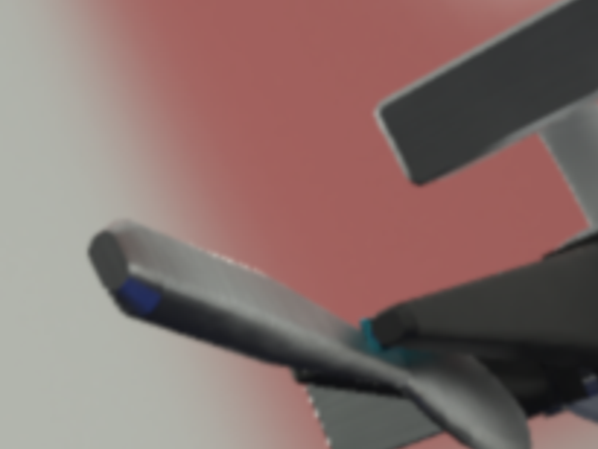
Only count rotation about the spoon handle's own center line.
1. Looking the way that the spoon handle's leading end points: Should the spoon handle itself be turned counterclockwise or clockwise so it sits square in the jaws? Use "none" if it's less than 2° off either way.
counterclockwise
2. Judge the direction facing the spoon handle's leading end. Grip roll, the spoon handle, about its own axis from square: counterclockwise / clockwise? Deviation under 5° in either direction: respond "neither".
counterclockwise
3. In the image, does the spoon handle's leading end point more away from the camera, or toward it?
toward
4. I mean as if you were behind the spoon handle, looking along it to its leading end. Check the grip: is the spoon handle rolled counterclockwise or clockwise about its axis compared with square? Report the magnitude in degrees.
clockwise, 13°
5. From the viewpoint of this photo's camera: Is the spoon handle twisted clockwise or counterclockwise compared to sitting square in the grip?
counterclockwise
